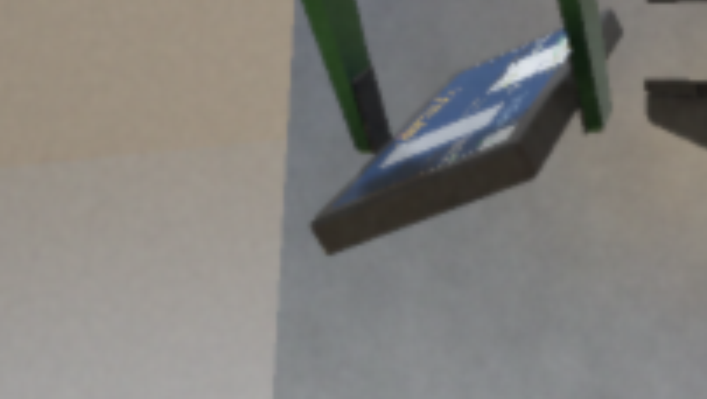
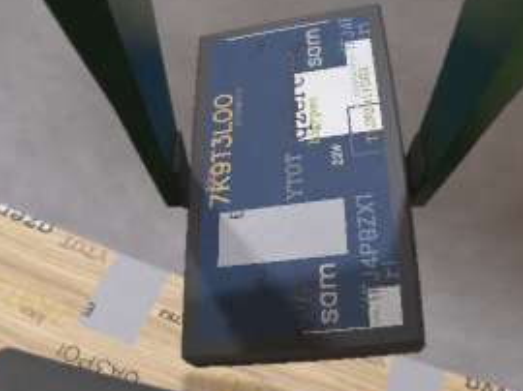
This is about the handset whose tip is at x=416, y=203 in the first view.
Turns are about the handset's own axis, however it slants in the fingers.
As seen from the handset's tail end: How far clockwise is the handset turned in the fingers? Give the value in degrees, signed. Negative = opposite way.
16

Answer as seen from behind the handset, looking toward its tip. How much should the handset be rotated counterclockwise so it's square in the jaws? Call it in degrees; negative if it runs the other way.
16

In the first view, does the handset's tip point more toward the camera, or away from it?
toward

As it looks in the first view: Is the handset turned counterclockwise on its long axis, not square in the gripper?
yes
